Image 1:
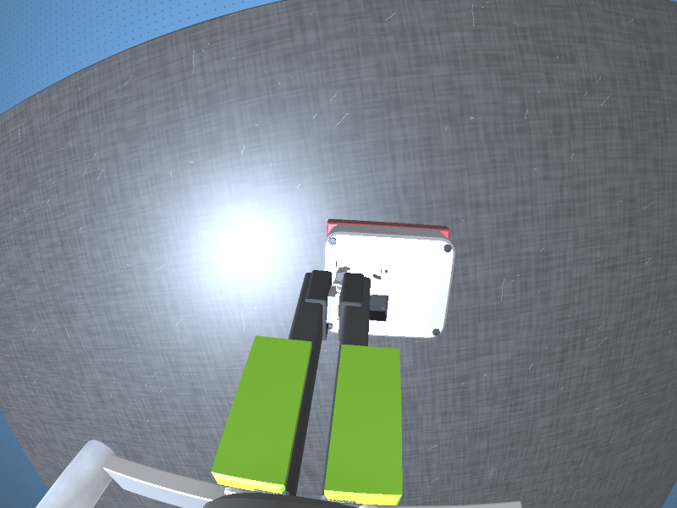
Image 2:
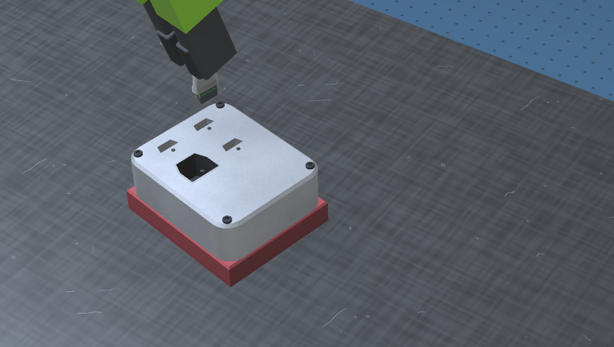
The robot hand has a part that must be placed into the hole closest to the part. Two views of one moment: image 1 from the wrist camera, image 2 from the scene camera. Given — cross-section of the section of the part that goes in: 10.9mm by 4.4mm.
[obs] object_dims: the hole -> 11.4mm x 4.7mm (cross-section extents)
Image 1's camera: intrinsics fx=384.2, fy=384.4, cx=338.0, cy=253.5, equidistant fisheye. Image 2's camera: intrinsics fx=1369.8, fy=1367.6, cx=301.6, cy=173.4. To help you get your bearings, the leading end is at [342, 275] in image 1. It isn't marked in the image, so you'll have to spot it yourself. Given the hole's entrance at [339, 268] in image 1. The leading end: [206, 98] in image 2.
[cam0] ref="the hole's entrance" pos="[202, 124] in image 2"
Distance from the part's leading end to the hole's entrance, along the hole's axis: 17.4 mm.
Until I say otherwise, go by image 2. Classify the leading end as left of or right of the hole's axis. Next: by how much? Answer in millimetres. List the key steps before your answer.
Leading end at [206, 98], hole at [202, 124]
Gap along the axis ≈ 17.4 mm
Pushed straight in, it lands at [208, 124]
Its miss has a component of 6.1 px right
Scale that way ≈ 1.98 px/mm
Offset = 6.1 / 1.98 = 3.1 mm
So: Right, 3.1 mm

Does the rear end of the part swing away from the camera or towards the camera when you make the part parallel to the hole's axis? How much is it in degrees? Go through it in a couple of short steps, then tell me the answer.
Leading end at [206, 98]
10 mm back along its center line: [204, 82]
If it were straight, that would be at [205, 82]
The difference has a component of 0.3 px away from the camera
At about 1.25 px/mm, that's 0.3 / 1.25 = 0.2 mm
Its rear end leans asin(0.2 / 10) = 1° that way, so its leading end points towards the camera
So: Towards, 1°

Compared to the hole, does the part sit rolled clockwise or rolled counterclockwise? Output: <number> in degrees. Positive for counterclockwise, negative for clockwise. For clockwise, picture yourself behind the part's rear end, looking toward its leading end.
-1

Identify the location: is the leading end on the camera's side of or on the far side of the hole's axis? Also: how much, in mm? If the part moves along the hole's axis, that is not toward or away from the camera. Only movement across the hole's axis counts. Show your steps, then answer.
Image 2: leading end at [206, 98], hole at [202, 124]
Image 1: leading end at [342, 275], hole at [339, 268]
Let g be the gap along the axis, d the offset away from image 2's camera, and s the offset to the right in image 2
s ≈ 3.1 mm
In image 2 it looks 12.7 mm out along the axis: 0.77 g + 0.64 d = 12.7
In image 1 it looks 2.4 mm across the axis (right is positive): -0.89 d + 0.46 s = 2.4
Solving: g = 17.4 mm, d = -1.1 mm
So: Camera's side, 1.1 mm
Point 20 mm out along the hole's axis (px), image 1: [337, 279]
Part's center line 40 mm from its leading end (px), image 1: [334, 303]
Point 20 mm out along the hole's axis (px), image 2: [199, 93]
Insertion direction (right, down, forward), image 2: [0.02, 0.74, 0.67]
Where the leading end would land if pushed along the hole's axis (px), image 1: [344, 265]

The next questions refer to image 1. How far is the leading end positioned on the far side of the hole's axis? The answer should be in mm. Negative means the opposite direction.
-2.2
